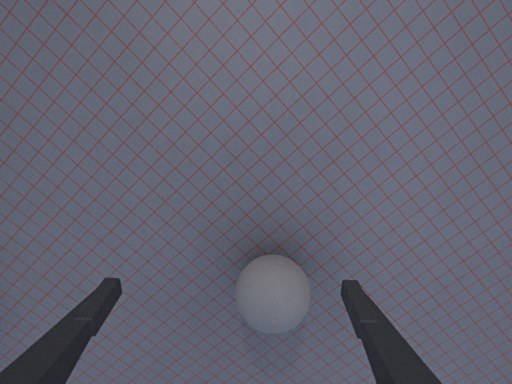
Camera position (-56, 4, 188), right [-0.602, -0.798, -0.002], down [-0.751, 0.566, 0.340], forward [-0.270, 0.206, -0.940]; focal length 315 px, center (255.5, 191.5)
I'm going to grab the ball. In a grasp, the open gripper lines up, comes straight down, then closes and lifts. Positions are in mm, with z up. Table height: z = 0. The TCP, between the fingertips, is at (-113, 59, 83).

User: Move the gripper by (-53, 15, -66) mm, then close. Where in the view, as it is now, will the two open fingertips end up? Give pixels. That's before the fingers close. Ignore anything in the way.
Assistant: (204, 288) and (338, 290)

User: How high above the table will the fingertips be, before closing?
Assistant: 17 mm

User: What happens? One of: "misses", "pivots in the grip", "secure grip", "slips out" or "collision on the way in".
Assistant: secure grip
